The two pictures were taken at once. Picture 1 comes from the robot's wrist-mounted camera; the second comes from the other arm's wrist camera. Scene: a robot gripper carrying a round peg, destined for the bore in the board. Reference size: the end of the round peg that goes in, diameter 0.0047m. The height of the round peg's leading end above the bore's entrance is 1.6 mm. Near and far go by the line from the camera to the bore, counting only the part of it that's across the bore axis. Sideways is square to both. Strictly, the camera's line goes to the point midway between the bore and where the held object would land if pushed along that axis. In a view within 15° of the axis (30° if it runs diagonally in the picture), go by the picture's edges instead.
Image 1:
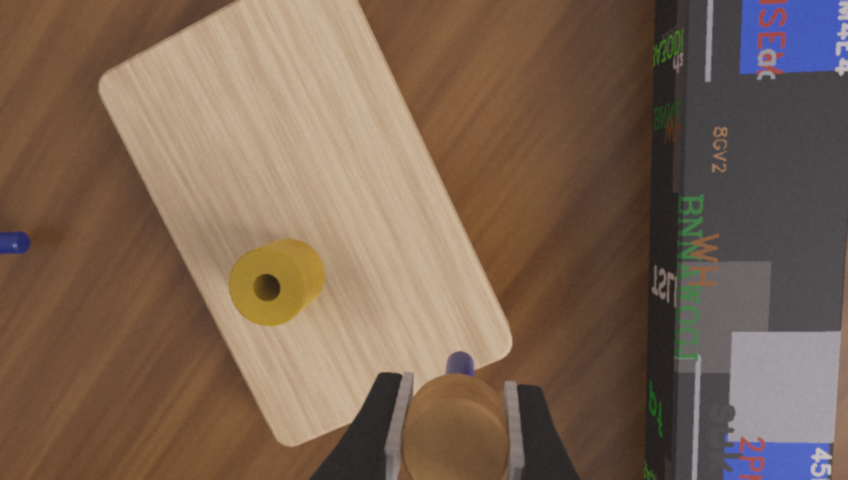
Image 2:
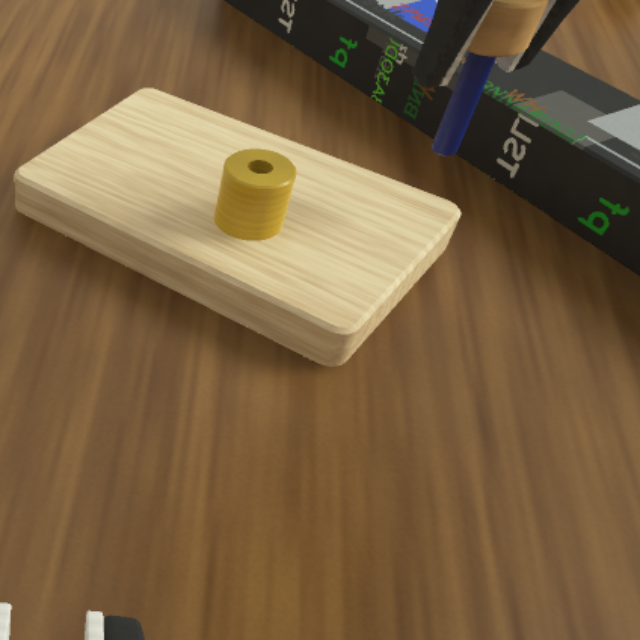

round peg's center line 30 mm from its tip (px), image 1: (454, 448)

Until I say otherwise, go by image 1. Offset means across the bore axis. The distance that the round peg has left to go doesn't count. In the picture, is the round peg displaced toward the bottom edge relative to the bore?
Yes

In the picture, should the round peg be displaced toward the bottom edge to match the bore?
No
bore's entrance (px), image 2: (260, 166)
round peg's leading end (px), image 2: (443, 151)
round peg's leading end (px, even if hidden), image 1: (460, 363)
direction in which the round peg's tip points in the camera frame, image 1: [0.08, -0.13, 0.99]
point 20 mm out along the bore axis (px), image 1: (216, 317)
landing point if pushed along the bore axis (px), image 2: (440, 158)
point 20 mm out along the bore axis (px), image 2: (283, 69)

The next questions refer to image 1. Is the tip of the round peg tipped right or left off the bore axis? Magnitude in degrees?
0.0°
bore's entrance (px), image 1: (266, 287)
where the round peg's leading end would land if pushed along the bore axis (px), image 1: (460, 360)
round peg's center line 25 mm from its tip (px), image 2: (495, 23)
